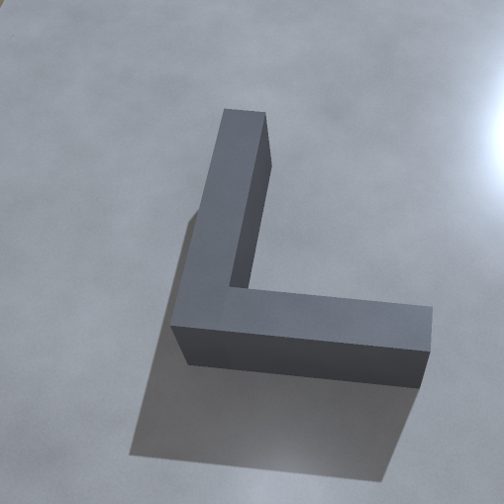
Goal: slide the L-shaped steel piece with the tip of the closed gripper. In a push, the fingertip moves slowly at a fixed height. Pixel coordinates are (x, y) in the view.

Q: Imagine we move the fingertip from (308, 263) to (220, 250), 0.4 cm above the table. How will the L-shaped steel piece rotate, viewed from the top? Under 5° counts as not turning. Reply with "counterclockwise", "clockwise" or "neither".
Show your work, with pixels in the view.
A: In the view, it goes mostly left.
The center of mass is at (267, 276). Projected to the push's height, it's at (270, 292).
The push's line passes above the center of mass.
Pushing left, above the center of mass, turns it counterclockwise.
Answer: counterclockwise
